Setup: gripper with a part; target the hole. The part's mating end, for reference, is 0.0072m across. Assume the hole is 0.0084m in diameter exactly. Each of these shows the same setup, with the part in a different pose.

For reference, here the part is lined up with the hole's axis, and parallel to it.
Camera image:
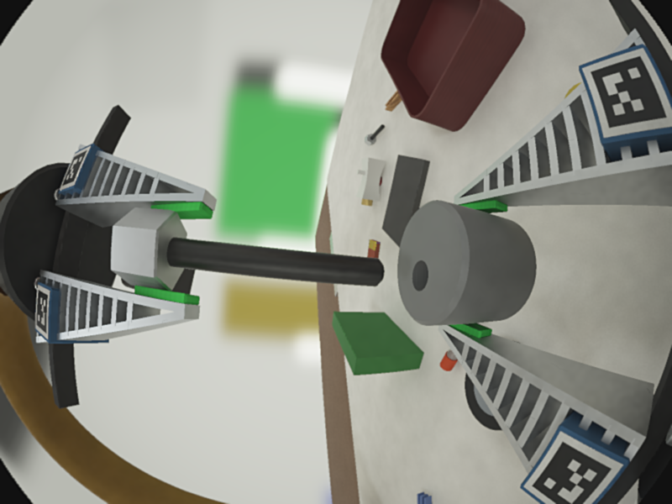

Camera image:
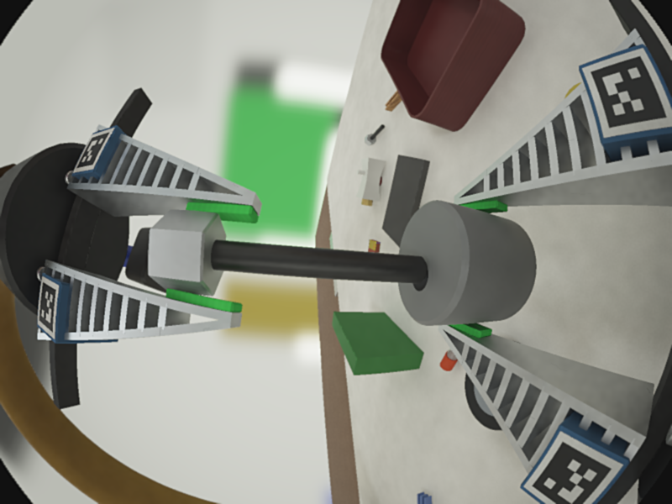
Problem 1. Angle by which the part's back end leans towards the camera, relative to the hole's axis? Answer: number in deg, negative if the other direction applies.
-1.9
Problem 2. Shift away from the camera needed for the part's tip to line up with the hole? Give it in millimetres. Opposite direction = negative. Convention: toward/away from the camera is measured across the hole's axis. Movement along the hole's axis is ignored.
1.8
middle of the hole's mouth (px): [419, 275]
